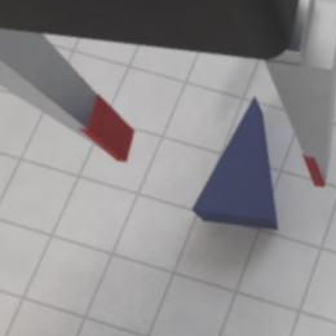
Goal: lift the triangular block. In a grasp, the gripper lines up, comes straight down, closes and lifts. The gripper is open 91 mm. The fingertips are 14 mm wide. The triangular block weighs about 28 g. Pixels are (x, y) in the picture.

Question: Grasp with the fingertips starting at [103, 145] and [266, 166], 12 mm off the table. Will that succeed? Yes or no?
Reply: No
